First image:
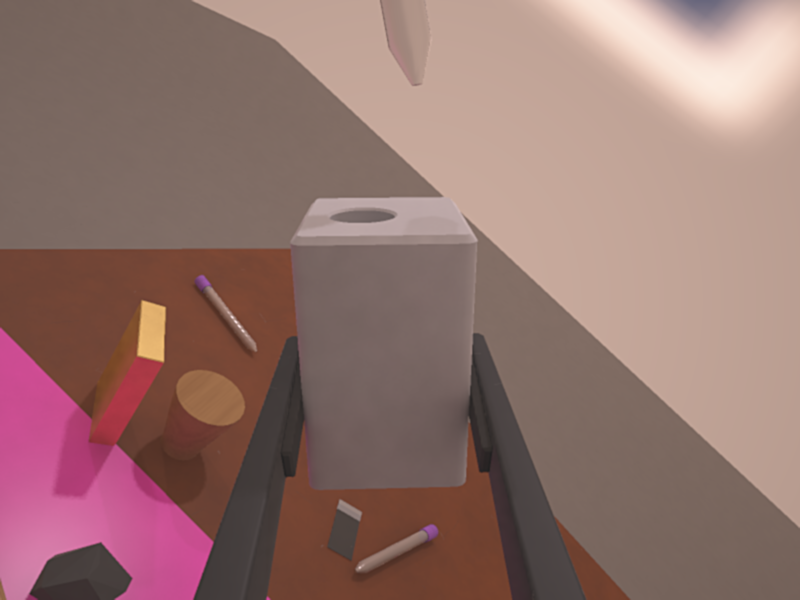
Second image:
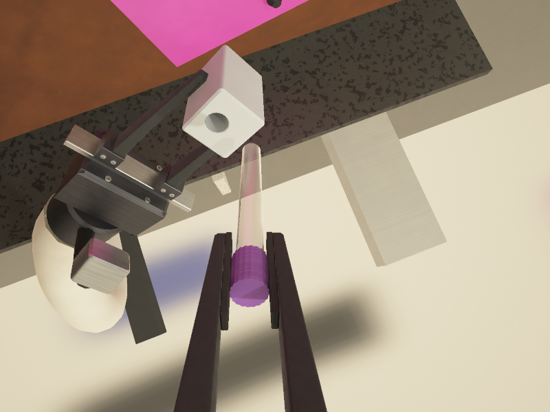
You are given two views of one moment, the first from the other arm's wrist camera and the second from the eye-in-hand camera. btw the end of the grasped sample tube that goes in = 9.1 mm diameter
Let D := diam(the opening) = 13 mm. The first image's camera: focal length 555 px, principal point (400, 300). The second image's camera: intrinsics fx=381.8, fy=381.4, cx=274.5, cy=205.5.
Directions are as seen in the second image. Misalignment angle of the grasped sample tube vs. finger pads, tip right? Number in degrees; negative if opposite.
1
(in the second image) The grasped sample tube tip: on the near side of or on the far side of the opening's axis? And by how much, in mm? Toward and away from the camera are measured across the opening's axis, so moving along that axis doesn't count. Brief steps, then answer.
The second image: tip at (251, 145), opening at (216, 123)
The first image: tip at (417, 84), opening at (362, 214)
Let g be the gap along the axis, d the offset away from the second image's camera, and s the offset to the right in the second image
s ≈ 18.8 mm
In the second image it looks 8.6 mm out along the axis: 0.57 g + 0.82 d - 0.06 s = 8.6
In the first image it looks 26.7 mm out along the axis: 0.98 g - 0.18 d + 0.13 s = 26.7
Solving: g = 23.9 mm, d = -4.7 mm
Answer: Near side, 4.7 mm
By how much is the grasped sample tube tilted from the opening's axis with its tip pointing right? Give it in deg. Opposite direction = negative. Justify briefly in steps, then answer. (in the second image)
Tip at (251, 145)
50 mm back along its center line: (250, 195)
If it were straight, that would be at (252, 218)
The difference has a component of 3.9 px left
At about 2.44 px/mm, that's 3.9 / 2.44 = 1.6 mm
Its back end leans asin(1.6 / 50) = 2° that way, so its tip points right
Answer: 2
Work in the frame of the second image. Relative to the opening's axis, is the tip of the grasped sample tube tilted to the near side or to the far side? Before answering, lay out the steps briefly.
Tip at (251, 145)
50 mm back along its center line: (250, 195)
If it were straight, that would be at (252, 218)
The difference has a component of 20.5 px to the near side
At about 1.67 px/mm, that's 20.5 / 1.67 = 12.3 mm
Its back end leans asin(12.3 / 50) = 14° that way, so its tip points to the far side
Answer: Far side
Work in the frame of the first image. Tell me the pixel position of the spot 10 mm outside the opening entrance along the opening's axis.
(360, 163)
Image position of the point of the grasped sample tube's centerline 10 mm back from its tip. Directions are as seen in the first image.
(408, 34)
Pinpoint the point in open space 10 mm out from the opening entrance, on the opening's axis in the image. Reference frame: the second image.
(215, 134)
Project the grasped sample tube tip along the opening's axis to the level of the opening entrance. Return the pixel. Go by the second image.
(251, 118)
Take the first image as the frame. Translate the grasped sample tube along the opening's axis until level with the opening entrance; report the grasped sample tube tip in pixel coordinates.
(416, 198)
